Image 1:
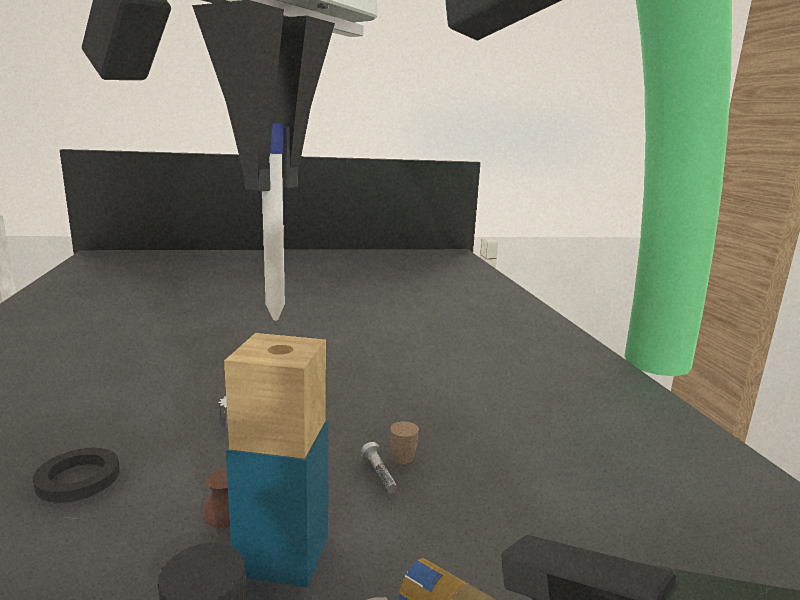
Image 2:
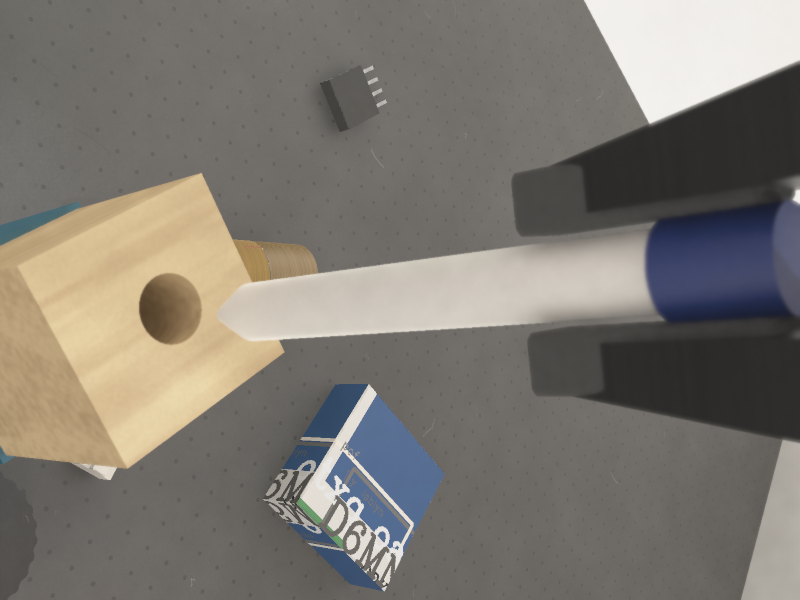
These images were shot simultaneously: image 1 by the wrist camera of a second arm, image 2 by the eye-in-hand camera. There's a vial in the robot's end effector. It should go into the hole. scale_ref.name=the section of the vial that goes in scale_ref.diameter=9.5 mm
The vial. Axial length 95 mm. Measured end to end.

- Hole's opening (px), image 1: (280,349)
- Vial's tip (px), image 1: (275,319)
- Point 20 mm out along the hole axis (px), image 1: (279,313)
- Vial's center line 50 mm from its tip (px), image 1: (273,221)
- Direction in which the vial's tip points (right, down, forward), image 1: [-0.04, 0.95, 0.30]
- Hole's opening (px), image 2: (171,308)
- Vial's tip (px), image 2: (222,314)
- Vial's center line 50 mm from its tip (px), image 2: (444,292)
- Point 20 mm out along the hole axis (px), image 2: (236,301)
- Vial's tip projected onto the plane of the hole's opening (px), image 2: (168,320)
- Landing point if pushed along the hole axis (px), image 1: (276,350)
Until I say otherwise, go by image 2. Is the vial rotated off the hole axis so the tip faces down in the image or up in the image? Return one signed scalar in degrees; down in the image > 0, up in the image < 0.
0
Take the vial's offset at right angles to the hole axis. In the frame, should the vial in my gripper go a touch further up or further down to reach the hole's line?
up
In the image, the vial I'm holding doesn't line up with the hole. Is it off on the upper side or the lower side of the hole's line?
lower
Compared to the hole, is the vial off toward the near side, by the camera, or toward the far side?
Toward the near side, 1 mm.
